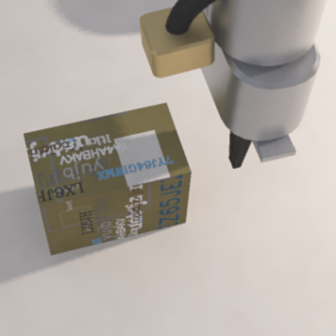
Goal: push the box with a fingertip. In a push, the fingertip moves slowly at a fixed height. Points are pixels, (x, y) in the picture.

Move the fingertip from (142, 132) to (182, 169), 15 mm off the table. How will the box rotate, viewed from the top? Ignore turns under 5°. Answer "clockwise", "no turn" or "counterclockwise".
clockwise
